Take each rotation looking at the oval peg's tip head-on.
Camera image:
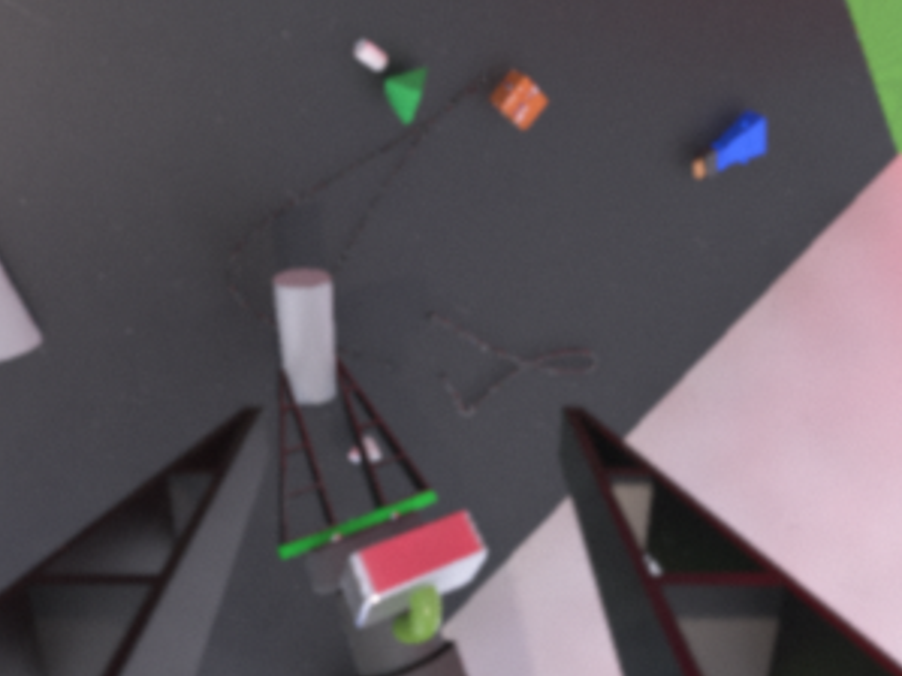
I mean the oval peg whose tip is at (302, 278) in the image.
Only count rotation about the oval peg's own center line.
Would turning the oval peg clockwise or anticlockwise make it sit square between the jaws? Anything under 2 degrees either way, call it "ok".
anticlockwise
